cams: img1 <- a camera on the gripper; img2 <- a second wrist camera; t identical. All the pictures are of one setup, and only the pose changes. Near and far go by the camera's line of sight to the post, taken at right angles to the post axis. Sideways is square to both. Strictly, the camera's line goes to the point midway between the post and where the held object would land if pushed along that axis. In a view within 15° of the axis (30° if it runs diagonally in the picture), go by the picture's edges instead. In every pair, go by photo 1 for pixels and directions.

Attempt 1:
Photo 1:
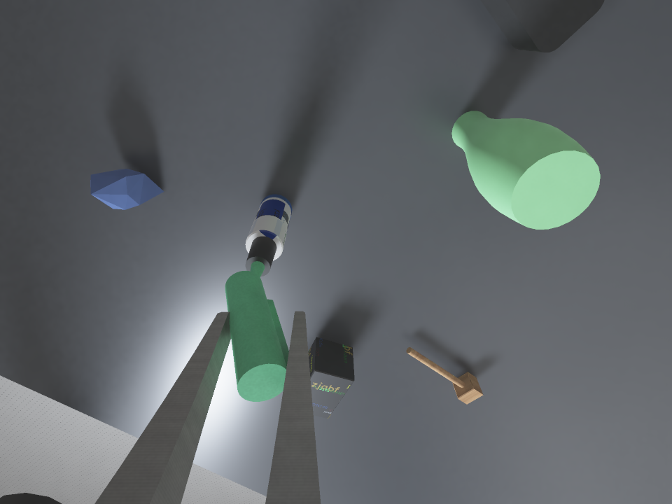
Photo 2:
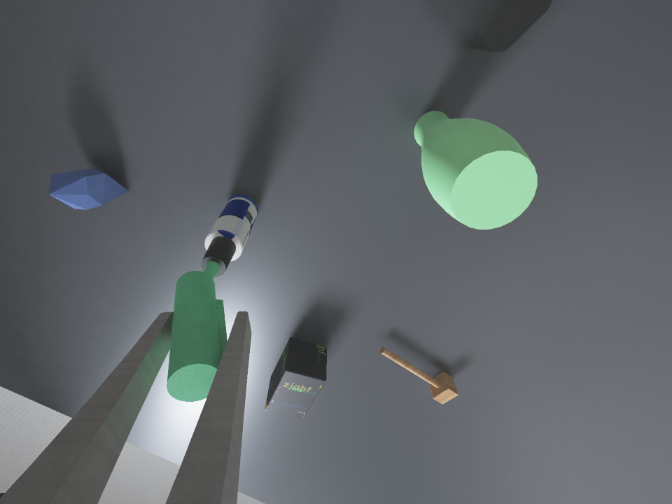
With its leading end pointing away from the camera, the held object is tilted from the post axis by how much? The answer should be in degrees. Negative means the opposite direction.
11
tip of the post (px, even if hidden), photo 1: [252, 282]
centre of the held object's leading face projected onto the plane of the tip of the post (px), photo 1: [245, 282]
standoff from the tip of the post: 2 mm

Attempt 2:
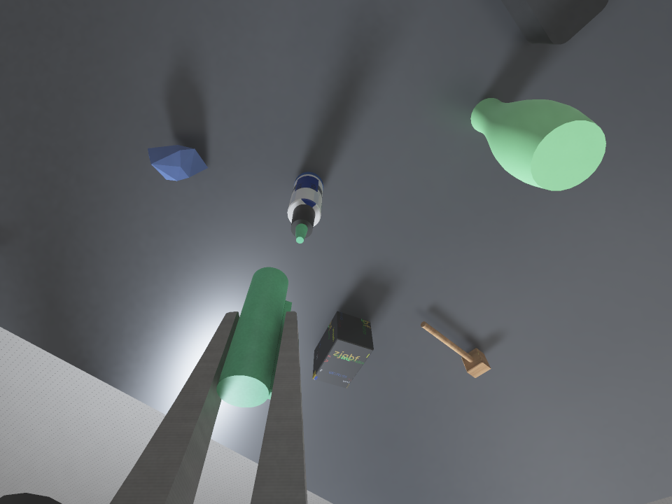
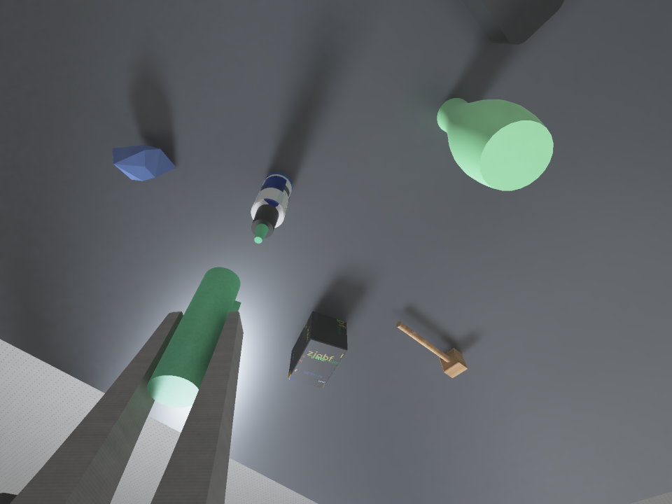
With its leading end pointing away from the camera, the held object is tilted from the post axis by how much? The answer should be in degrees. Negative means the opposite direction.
-1
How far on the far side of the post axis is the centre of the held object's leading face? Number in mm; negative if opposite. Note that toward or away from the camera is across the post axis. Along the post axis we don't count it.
6
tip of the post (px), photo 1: [299, 240]
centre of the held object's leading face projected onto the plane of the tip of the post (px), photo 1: [279, 246]
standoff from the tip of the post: 26 mm

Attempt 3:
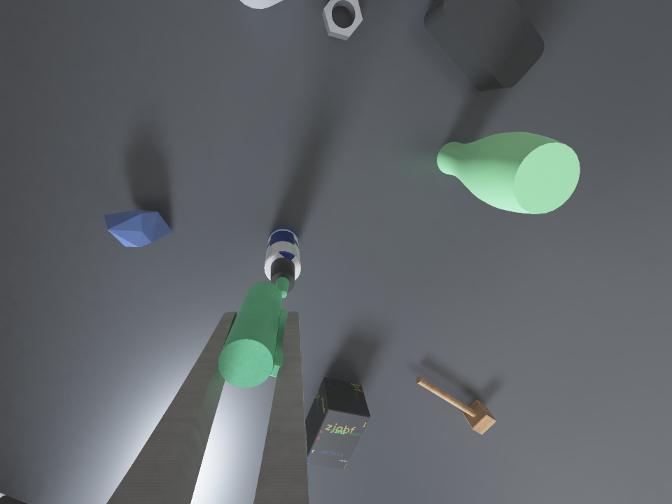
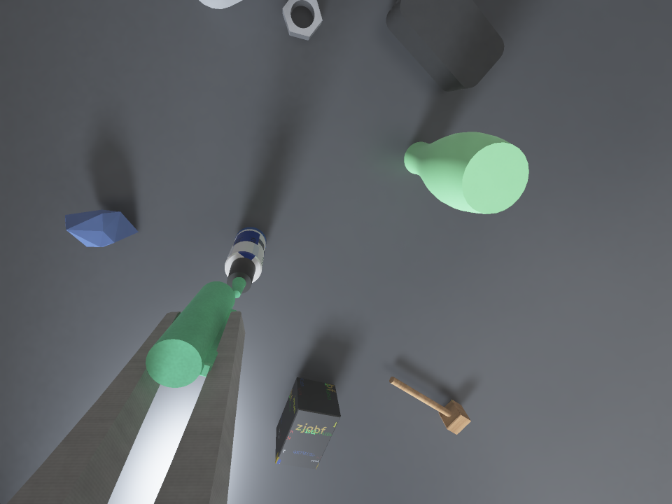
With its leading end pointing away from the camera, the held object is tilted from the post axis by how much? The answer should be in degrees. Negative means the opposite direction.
7
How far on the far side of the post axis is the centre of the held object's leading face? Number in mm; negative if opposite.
1
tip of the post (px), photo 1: [282, 294]
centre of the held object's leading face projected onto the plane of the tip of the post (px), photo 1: [264, 296]
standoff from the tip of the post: 1 mm

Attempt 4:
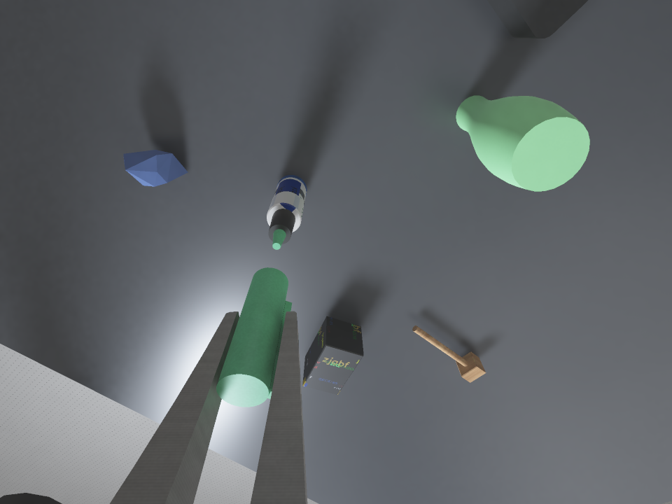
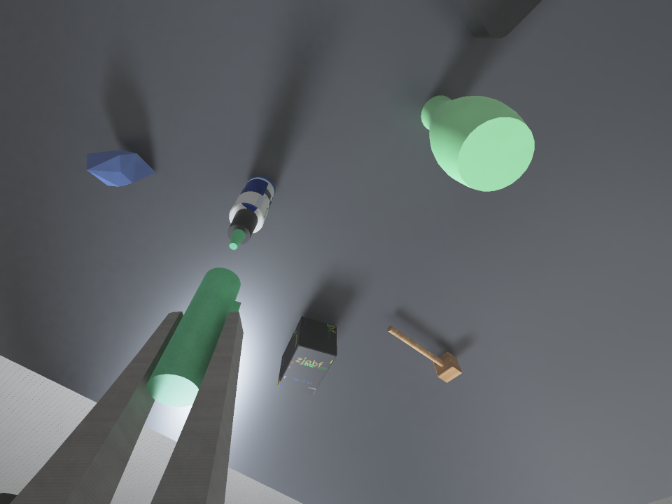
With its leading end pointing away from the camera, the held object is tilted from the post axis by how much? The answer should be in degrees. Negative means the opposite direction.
0
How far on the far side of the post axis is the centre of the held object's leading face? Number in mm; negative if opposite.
4
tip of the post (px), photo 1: [276, 246]
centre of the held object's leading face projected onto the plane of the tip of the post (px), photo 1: [277, 254]
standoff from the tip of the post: 20 mm

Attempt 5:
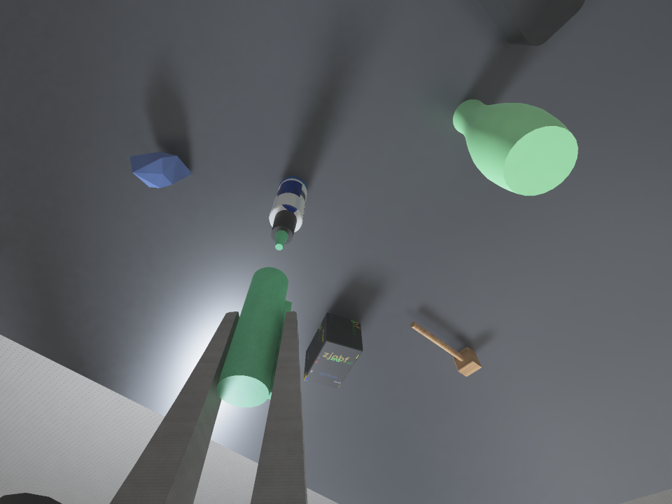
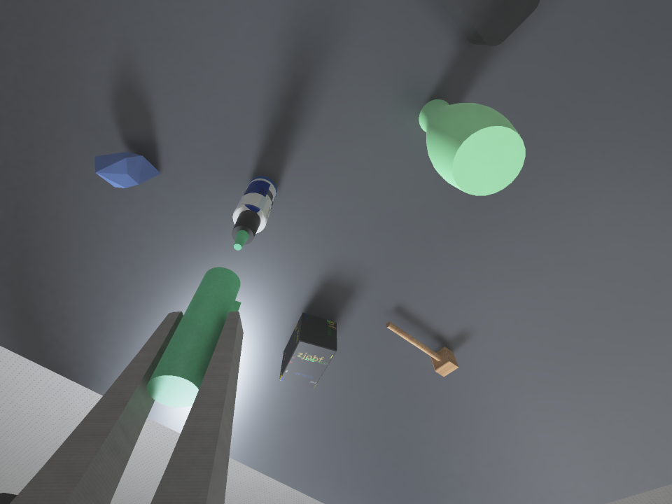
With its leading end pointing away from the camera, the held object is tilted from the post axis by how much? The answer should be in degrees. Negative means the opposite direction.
0
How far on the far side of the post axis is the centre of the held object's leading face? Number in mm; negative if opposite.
0
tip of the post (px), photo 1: [279, 247]
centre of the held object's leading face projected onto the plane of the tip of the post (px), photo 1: [279, 247]
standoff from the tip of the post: 25 mm
